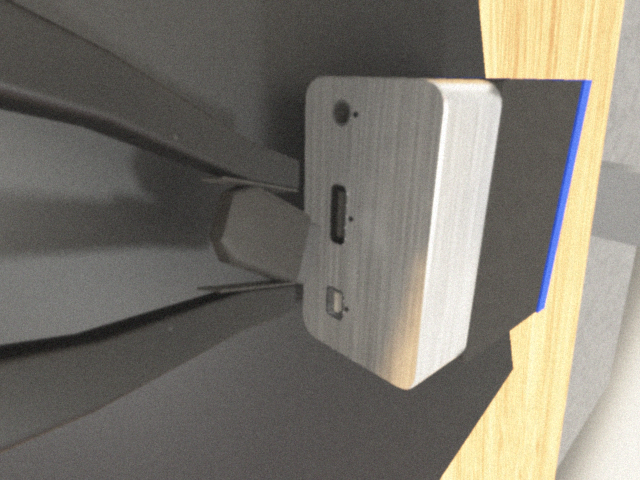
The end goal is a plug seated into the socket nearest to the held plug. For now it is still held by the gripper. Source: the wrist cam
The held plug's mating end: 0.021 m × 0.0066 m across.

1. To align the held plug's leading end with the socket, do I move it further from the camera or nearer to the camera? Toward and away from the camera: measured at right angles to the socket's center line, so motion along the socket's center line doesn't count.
Nearer
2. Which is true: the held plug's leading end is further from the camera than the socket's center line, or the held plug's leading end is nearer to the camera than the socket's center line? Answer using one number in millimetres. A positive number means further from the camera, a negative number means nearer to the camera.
4.5
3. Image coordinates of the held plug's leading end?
(308, 254)
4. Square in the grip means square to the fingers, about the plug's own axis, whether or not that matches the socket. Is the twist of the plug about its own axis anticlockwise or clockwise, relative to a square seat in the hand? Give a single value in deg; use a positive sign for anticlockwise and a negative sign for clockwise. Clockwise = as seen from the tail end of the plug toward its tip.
-2
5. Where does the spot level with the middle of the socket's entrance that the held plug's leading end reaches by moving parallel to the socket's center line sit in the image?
(337, 245)
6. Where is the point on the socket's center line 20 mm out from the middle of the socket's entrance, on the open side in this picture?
(295, 225)
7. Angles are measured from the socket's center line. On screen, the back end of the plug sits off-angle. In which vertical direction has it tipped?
Up
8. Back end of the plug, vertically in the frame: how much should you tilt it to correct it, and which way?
26°, down
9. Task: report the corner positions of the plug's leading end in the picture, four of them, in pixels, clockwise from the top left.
(307, 225), (322, 225), (309, 284), (294, 282)
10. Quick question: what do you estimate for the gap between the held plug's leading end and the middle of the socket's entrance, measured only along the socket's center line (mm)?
14.5 mm
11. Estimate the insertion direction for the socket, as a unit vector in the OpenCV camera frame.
[0.73, -0.21, 0.65]
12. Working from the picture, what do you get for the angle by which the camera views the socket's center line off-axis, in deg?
47°
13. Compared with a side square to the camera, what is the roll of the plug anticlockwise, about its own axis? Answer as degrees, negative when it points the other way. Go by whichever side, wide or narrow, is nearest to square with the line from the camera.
15
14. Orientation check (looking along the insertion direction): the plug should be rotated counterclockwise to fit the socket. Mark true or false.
False
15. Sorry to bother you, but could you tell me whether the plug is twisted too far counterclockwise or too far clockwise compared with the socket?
Counterclockwise
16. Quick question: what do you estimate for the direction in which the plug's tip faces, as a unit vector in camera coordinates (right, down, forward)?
[0.56, 0.28, 0.78]
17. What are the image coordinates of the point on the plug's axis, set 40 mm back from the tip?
(224, 217)
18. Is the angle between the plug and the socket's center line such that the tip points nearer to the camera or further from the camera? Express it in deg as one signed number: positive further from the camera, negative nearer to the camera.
19
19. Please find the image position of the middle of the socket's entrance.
(338, 214)
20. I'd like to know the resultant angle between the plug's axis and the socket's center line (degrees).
31°
